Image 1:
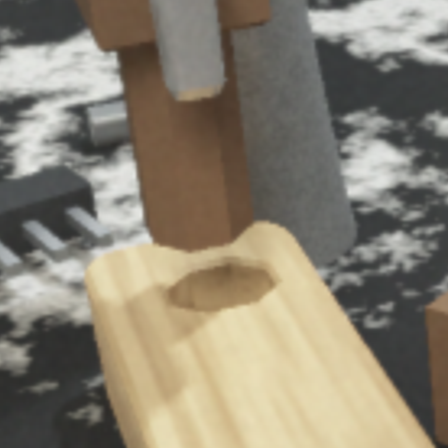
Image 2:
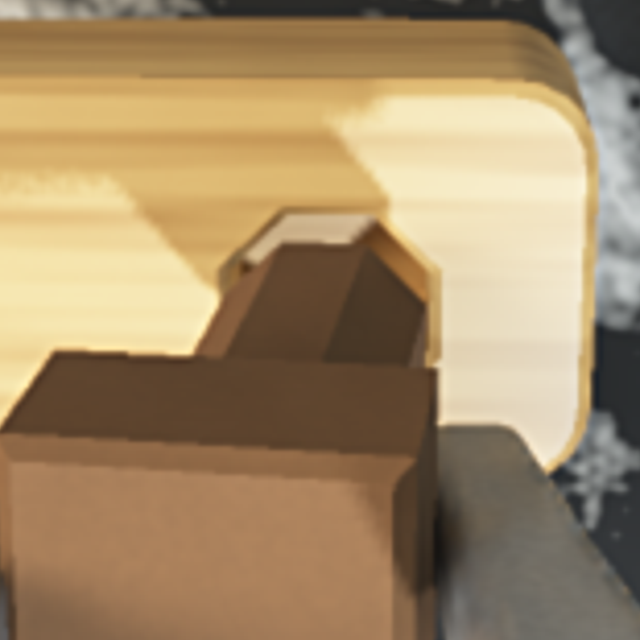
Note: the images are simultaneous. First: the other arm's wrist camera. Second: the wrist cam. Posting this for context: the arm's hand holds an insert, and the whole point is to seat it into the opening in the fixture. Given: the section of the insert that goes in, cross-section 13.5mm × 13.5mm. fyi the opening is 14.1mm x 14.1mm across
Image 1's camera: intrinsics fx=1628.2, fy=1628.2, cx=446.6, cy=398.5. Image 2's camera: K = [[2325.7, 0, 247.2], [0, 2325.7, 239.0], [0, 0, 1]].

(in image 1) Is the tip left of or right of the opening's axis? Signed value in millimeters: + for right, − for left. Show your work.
Tip at (199, 223), opening at (220, 283)
Gap along the axis ≈ 9.3 mm
Pushed straight in, it lands at (209, 286)
Its miss has a component of 11.1 px left
Scale that way ≈ 7.46 px/mm
Offset = 11.1 / 7.46 = 1.5 mm
Answer: -1.5
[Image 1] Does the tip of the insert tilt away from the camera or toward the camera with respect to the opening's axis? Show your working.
If it were straight, the insert would be seen about 66° from end-on
It's seen about 60° from end-on
Its rear end leans 66 - 60 = 6° toward the camera, so its tip points away from the camera
Answer: Away
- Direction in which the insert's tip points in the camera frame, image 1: [0.03, 0.80, 0.60]
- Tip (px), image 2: (324, 339)
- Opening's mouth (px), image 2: (329, 314)
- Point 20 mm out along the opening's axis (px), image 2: (322, 422)
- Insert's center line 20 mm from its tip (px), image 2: (277, 456)
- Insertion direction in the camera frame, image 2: [0.06, -0.31, 0.95]
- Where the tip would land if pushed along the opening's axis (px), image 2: (327, 293)
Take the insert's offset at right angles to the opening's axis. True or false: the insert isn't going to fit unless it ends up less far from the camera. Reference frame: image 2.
False
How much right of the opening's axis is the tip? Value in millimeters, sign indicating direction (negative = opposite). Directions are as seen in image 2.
-0.2
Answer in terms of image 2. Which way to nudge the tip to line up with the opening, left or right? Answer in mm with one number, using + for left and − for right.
-0.2
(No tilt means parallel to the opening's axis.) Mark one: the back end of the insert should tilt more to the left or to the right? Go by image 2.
right
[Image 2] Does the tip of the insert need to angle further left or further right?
Further left
